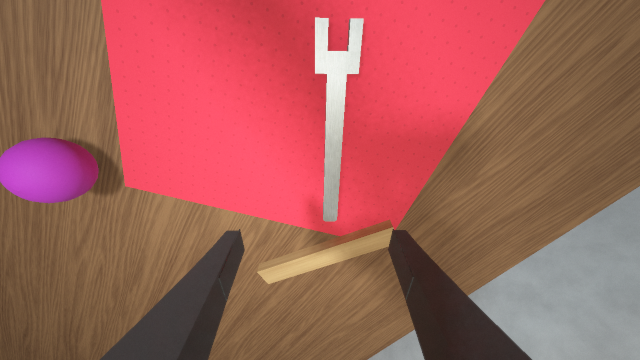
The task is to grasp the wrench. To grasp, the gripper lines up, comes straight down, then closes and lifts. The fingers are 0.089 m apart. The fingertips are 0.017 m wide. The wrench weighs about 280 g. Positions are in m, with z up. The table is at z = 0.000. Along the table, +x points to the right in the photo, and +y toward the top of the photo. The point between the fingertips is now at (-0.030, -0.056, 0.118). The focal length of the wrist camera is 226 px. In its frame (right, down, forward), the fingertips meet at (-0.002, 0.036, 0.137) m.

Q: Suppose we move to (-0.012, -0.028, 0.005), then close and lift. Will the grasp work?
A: Yes.

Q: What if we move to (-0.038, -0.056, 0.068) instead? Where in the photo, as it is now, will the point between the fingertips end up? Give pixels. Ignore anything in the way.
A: (307, 193)

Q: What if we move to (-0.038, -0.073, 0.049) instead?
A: (308, 197)

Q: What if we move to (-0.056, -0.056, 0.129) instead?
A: (271, 254)

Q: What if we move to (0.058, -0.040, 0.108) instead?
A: (460, 207)

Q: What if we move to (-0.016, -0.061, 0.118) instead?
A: (339, 245)

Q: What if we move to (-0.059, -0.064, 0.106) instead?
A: (274, 236)

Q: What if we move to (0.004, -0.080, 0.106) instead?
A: (366, 251)

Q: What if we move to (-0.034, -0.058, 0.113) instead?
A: (310, 236)
